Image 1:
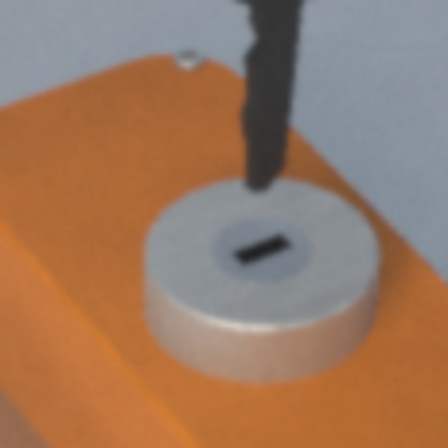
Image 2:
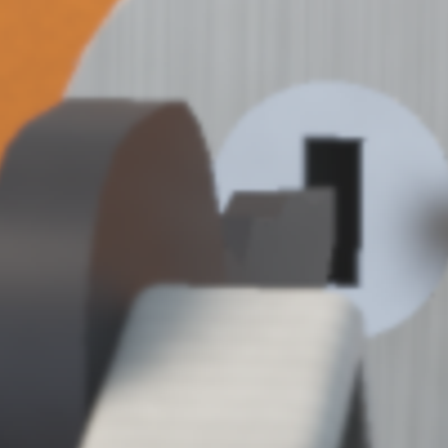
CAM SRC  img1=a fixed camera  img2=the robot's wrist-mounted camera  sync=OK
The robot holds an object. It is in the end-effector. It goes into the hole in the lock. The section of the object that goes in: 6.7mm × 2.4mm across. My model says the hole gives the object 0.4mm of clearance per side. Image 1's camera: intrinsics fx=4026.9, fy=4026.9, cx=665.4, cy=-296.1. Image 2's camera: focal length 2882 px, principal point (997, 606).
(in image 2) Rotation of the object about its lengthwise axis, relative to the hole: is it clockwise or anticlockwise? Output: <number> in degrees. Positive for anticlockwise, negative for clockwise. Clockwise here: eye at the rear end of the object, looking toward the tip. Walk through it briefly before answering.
Across its tip, its midline runs from (281, 209) to (334, 210)
Matched to the hole, that would run from (281, 209) to (334, 210)
So it's rolled about 0°
Final answer: 0
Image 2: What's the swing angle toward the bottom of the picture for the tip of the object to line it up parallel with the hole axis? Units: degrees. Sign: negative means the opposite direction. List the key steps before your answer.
Tip at (307, 210)
30 mm back along its center line: (157, 367)
If it were straight, that would be at (10, 204)
The difference has a component of 161.1 px toward the bottom of the picture
At about 27.83 px/mm, that's 161.1 / 27.83 = 5.8 mm
Its rear end leans asin(5.8 / 30) = 11° that way, so its tip points toward the top of the picture
Final answer: 11
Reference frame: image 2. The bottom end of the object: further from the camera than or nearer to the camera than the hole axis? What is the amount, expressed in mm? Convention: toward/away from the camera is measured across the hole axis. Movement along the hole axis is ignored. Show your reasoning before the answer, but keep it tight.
Image 2: tip at (307, 210), hole at (332, 211)
Image 1: tip at (255, 188), hole at (262, 250)
Let g be the gap along the axis, d the offset away from image 2's camera, and s the offset downward in image 2
s ≈ -0.1 mm
In image 2 it looks 1.1 mm out along the axis: 0.34 g + 0.94 d = 1.1
In image 1 it looks 7.6 mm out along the axis: 0.76 g - 0.53 d + 0.37 s = 7.6
Solving: g = 8.7 mm, d = -2.0 mm
Final answer: 2.0 mm nearer
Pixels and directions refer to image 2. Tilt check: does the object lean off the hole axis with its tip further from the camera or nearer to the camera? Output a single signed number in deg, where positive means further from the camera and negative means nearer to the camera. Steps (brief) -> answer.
Tip at (307, 210)
30 mm back along its center line: (157, 367)
If it were straight, that would be at (10, 204)
The difference has a component of 131.9 px nearer to the camera
At about 26.74 px/mm, that's 131.9 / 26.74 = 4.9 mm
Its rear end leans asin(4.9 / 30) = 9° that way, so its tip points further from the camera
Final answer: 9
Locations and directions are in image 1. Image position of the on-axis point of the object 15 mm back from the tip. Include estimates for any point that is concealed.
(267, 79)
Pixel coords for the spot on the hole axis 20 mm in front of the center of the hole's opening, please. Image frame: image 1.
(267, 125)
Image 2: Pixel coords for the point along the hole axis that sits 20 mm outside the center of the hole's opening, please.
(168, 209)
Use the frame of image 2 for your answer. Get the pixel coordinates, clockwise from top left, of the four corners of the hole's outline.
(303, 134), (364, 137), (361, 288), (300, 285)
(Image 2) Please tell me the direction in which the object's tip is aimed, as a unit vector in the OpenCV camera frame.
[-0.05, -0.32, 0.95]
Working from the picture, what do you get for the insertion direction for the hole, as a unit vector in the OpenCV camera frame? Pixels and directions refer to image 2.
[0.12, -0.13, 0.98]
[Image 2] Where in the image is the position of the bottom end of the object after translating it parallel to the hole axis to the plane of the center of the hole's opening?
(370, 211)
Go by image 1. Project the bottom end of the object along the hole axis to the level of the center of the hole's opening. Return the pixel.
(253, 241)
